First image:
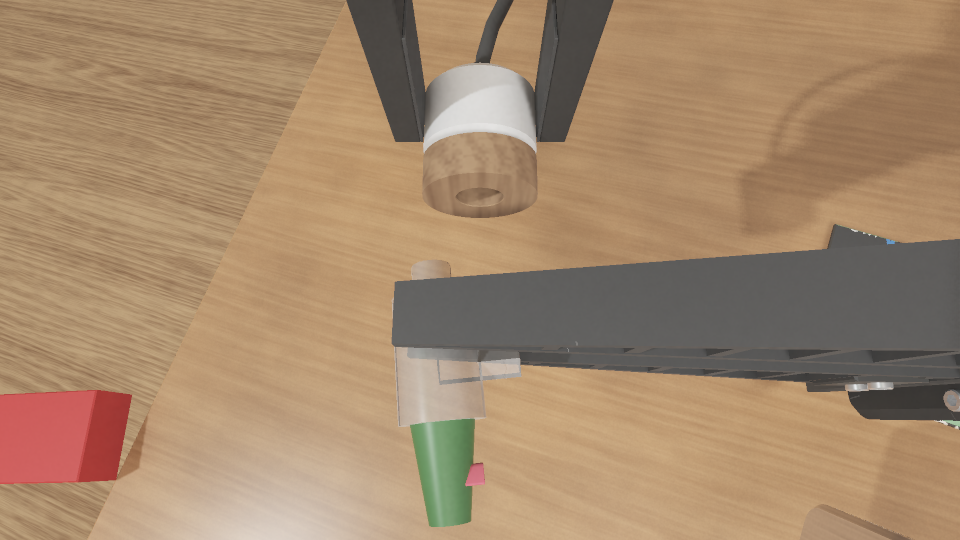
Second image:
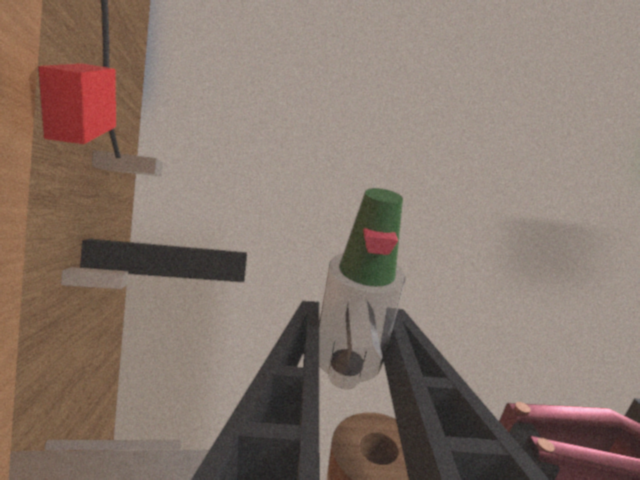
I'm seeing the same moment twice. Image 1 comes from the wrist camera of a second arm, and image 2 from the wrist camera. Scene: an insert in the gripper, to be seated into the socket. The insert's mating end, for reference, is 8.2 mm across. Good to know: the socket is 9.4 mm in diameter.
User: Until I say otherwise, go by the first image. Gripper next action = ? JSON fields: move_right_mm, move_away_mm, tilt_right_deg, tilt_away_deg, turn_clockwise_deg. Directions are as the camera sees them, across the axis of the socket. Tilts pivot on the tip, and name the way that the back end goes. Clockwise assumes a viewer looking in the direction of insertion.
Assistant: {"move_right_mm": 9.8, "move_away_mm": -9.8, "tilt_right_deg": -6, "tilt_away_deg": 3, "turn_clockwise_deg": 0}

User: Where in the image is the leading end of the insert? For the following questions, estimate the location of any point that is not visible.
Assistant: [430, 265]

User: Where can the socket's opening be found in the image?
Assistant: [480, 197]

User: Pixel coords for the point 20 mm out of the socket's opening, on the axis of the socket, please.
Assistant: [480, 296]

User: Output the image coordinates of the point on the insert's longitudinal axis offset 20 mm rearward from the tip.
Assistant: [438, 361]

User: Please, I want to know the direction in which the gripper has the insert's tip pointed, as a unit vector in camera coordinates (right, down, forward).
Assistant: [-0.10, -0.95, 0.30]

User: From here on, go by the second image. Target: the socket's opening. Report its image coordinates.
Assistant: [378, 447]

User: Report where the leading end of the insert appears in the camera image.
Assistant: [343, 377]

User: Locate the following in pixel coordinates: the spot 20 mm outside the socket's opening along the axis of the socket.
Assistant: [391, 380]

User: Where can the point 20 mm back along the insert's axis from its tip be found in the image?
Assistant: [357, 313]

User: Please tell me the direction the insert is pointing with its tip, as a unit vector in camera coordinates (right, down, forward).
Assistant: [-0.14, 0.88, 0.45]

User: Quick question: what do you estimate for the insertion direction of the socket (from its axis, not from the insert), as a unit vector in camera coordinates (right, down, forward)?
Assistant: [-0.09, 0.93, 0.36]

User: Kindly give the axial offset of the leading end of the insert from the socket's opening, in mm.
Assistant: 11.5

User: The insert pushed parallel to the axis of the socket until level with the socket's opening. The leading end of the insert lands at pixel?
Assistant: [338, 412]

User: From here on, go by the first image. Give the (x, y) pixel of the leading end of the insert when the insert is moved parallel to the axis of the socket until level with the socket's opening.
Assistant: [432, 214]

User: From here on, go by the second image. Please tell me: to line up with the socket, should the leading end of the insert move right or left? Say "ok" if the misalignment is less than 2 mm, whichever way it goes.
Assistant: Right

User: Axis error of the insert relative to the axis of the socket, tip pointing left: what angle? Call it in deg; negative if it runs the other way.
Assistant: 4

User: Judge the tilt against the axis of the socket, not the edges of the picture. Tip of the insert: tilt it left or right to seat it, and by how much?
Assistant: Right by 4°
